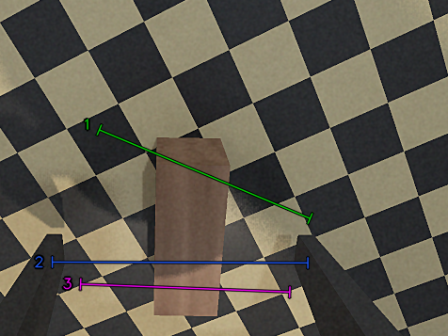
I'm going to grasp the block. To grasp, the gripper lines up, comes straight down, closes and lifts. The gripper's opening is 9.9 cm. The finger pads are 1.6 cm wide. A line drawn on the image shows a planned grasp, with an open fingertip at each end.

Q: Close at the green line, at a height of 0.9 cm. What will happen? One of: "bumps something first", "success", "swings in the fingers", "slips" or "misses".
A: success
